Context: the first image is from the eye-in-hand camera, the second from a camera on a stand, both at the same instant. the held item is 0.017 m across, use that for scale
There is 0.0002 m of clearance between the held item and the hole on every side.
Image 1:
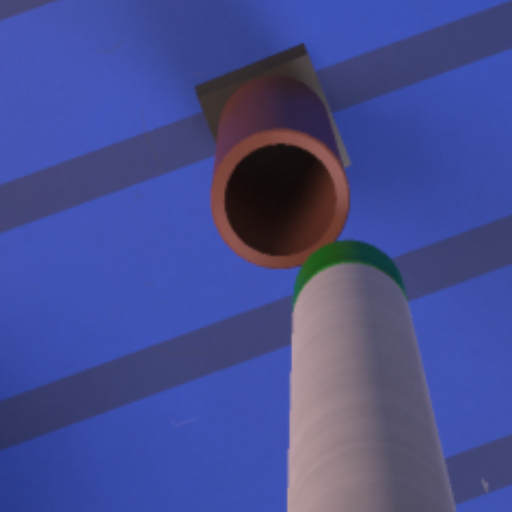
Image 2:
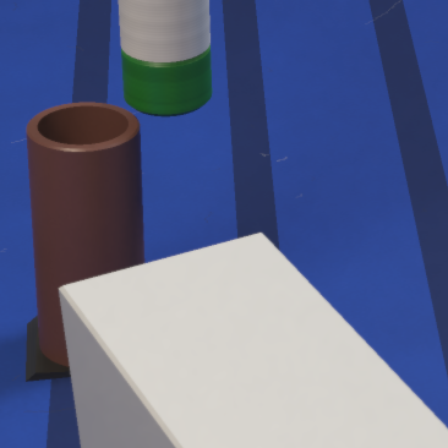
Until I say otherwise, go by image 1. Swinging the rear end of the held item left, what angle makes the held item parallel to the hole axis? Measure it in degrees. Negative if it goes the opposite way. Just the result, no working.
-2.4

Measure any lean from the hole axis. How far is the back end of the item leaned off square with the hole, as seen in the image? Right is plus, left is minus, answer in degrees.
-2.4°

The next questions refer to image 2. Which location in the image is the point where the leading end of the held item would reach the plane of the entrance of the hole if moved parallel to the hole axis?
(168, 111)

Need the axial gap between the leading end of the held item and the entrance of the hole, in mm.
2.7 mm

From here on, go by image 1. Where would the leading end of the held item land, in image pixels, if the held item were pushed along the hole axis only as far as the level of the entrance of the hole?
(347, 287)

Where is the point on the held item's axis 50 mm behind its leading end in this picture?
(364, 448)

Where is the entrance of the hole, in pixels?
(280, 199)

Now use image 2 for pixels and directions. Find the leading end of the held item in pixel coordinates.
(168, 98)

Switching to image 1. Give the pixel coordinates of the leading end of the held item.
(348, 293)

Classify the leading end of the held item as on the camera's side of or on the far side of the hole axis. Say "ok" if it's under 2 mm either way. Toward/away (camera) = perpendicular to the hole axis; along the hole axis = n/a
far side

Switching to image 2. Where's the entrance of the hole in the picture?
(83, 125)

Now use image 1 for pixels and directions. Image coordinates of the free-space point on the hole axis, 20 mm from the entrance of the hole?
(283, 239)

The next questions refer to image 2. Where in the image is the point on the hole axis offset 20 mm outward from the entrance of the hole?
(78, 27)

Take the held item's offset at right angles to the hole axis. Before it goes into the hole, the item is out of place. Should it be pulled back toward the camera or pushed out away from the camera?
Pulled back

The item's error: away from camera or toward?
Away from the camera.
